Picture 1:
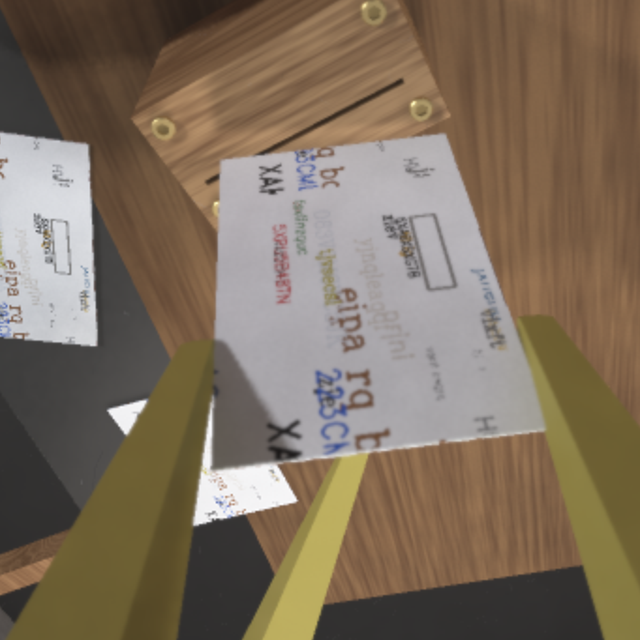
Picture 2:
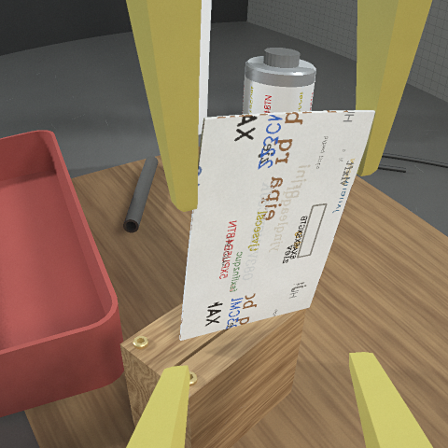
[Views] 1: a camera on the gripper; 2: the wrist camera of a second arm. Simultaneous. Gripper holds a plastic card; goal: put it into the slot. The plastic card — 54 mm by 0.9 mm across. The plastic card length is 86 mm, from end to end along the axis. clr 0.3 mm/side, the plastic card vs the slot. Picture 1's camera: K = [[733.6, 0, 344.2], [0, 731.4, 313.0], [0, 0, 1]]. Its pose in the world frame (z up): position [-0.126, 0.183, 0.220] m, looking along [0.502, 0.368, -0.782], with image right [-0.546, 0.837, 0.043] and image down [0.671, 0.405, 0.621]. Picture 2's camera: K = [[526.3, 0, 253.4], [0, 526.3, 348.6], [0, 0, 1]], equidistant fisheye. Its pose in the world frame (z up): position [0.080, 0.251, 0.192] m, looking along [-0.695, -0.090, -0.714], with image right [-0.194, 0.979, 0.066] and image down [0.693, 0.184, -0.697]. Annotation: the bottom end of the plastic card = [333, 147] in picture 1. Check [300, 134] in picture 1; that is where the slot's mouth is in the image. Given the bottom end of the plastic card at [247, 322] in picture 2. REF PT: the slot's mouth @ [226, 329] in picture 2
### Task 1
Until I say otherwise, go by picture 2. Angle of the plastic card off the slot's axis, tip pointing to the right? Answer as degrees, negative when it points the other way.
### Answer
-5.8
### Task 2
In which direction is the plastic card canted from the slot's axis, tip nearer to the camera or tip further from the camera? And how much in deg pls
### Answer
Further, 5.5 deg
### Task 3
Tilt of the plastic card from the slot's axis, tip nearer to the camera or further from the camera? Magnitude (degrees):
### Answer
Further, 5.5 deg
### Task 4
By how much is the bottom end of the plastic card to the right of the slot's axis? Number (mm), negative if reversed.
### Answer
8.0
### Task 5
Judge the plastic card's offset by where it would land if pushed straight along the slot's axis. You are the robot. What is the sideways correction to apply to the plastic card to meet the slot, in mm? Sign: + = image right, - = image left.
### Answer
-8.0 mm
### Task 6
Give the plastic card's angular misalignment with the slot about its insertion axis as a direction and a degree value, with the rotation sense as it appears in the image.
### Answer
clockwise 23.1 deg
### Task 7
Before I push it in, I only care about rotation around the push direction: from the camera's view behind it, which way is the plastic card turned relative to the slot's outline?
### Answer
Clockwise
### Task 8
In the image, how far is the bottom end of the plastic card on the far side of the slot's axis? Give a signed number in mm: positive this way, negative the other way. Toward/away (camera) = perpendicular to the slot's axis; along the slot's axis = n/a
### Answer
0.9
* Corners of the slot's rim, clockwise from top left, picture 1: [207, 179], [398, 79], [401, 85], [210, 184]
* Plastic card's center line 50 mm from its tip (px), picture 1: [356, 292]
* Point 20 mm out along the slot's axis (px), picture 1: [300, 173]
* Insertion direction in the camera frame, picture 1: [-0.04, -0.62, 0.78]
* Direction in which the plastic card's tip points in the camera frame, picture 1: [-0.10, -0.71, 0.69]
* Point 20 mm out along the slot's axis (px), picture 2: [227, 287]
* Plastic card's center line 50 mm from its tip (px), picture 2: [273, 216]
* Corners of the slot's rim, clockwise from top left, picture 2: [173, 365], [268, 296], [271, 297], [176, 367]
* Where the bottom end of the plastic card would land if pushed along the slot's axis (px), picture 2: [247, 328]
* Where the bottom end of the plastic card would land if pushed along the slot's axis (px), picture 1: [332, 142]
